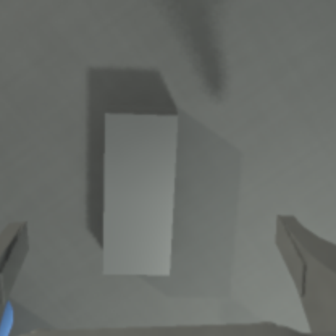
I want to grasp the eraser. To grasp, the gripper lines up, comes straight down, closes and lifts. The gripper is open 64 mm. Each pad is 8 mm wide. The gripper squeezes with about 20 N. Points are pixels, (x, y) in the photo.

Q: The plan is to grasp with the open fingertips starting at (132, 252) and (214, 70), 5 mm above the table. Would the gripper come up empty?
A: Yes
